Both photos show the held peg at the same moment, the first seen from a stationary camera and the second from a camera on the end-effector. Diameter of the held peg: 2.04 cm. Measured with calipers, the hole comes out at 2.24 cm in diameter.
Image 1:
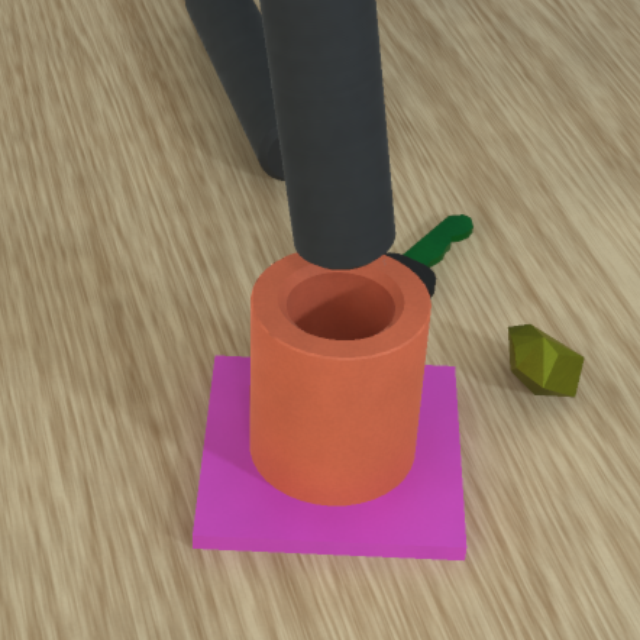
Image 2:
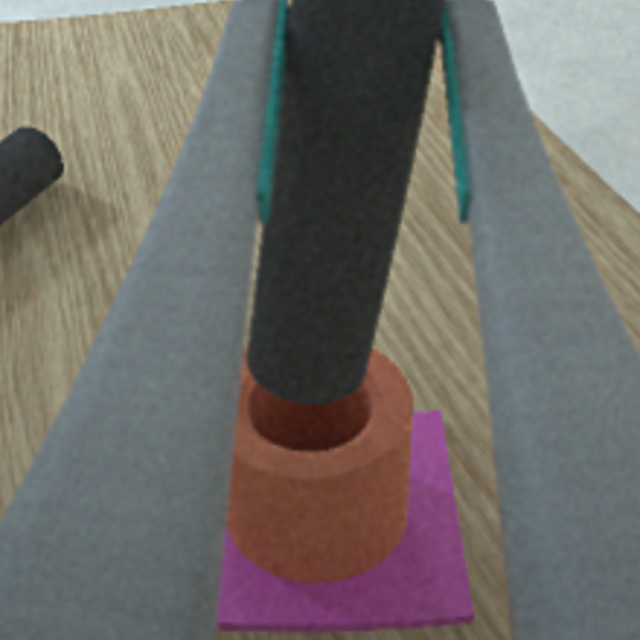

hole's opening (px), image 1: [341, 299]
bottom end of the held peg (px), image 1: [345, 245]
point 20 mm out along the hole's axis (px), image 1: [345, 219]
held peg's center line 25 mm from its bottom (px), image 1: [333, 139]
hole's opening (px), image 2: [309, 400]
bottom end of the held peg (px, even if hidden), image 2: [305, 368]
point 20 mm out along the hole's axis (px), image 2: [305, 331]
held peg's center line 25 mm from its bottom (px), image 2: [322, 270]
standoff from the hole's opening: 12.3 mm
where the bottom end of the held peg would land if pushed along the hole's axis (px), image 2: [307, 409]
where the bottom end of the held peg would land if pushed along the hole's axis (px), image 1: [342, 293]

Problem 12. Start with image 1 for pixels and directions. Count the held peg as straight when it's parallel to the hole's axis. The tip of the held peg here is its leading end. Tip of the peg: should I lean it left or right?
Left.

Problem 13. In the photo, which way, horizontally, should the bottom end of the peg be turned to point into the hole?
Left

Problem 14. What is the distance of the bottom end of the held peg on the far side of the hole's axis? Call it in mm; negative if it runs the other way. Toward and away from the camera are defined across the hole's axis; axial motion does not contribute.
+2.1

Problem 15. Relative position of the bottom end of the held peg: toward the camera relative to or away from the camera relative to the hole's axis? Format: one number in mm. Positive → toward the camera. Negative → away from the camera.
-2.1

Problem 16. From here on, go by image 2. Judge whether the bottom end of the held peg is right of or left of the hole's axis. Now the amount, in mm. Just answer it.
left, 0.3 mm

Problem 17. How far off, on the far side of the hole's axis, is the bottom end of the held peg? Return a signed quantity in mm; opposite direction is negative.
-2.0

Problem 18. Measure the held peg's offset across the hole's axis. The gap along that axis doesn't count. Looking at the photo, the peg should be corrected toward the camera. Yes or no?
No
